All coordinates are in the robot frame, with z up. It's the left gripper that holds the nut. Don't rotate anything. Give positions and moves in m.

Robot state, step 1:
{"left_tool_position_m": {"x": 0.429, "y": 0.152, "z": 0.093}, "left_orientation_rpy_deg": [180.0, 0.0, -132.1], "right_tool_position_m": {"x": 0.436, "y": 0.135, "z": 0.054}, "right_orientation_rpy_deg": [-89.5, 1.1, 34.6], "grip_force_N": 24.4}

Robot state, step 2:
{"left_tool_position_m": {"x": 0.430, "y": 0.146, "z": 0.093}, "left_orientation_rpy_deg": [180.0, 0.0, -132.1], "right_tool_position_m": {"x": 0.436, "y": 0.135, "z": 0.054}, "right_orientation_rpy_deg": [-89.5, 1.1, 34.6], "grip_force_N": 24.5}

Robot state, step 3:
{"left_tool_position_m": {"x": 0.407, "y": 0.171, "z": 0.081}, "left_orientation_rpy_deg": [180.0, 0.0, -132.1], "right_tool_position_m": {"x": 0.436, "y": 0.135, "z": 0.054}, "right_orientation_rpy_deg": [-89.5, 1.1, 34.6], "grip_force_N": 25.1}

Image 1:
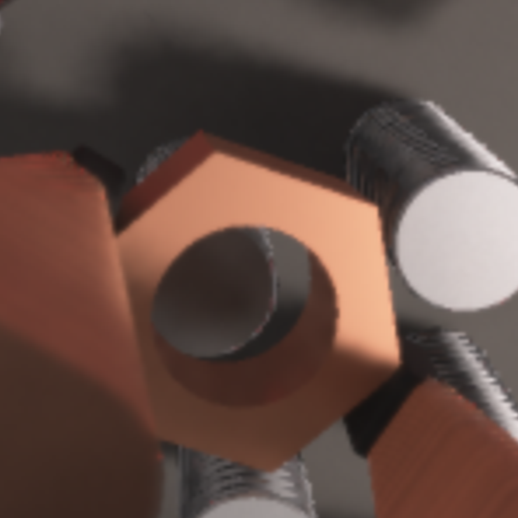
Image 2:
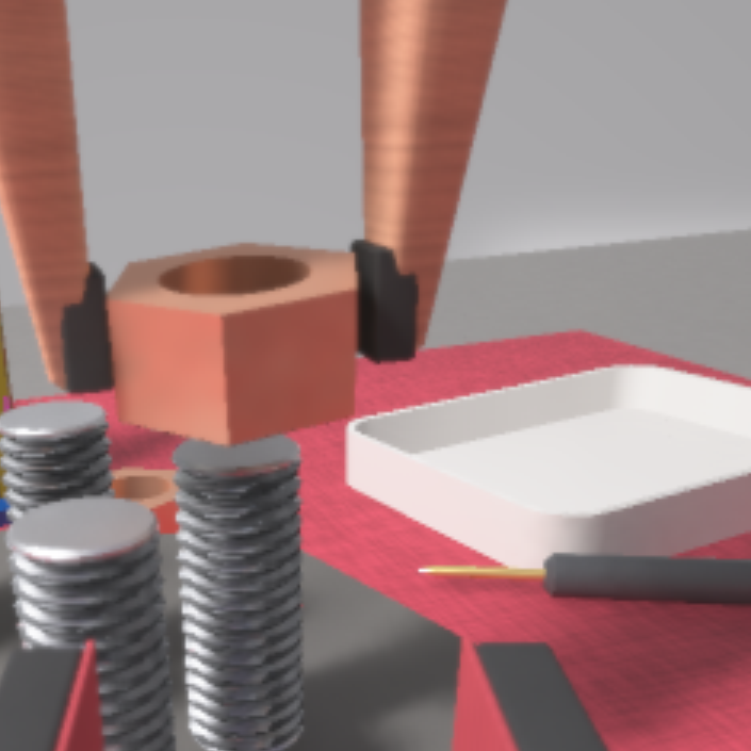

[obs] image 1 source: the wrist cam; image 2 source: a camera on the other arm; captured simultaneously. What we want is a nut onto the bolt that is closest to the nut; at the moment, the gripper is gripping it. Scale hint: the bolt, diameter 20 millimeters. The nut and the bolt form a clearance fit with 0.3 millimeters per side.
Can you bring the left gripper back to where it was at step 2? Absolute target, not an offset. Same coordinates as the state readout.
{"x": 0.430, "y": 0.146, "z": 0.093}
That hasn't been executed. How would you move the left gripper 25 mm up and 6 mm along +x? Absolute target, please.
{"x": 0.413, "y": 0.171, "z": 0.106}
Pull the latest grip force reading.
25.1 N
